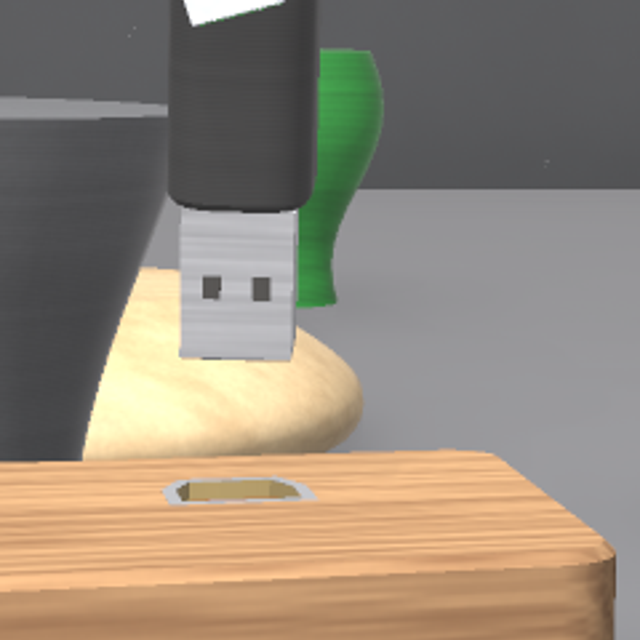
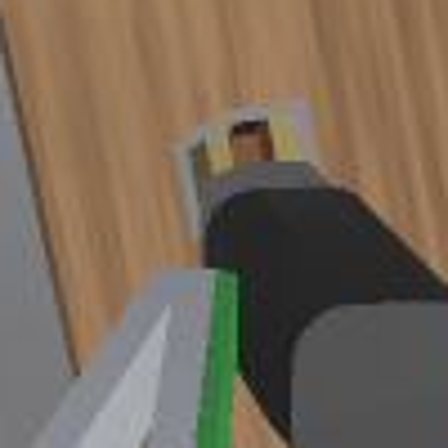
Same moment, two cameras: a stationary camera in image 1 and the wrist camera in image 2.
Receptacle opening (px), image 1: (236, 490)
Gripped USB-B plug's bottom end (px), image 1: (240, 343)
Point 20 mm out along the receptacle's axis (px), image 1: (241, 224)
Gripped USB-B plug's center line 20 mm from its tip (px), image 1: (244, 85)
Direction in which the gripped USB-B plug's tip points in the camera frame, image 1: [-0.08, 0.96, 0.28]
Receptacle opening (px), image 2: (250, 180)
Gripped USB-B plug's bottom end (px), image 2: (252, 218)
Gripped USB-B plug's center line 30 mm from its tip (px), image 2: (355, 349)
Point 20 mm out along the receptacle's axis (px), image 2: (233, 256)
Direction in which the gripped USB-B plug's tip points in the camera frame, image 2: [-0.24, -0.19, 0.95]
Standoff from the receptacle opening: 11 mm
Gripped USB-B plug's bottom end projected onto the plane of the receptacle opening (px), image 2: (260, 178)
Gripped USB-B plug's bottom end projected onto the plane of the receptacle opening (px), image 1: (237, 492)
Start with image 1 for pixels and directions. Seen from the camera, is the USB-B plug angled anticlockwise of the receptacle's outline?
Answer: No
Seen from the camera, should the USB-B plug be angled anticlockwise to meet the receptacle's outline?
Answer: Yes
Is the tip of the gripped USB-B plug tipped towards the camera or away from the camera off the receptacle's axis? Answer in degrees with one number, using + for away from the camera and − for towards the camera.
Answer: +14
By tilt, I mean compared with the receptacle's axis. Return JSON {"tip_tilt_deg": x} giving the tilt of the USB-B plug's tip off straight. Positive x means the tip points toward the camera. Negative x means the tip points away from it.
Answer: {"tip_tilt_deg": -14}
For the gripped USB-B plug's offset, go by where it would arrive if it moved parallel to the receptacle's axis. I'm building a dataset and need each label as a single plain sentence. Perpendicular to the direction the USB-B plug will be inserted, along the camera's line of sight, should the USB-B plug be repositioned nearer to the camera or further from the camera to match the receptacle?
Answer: It should be repositioned further from the camera.
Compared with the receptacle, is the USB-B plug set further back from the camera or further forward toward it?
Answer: Further forward
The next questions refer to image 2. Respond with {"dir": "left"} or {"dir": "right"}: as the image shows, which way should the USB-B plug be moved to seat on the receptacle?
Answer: {"dir": "left"}
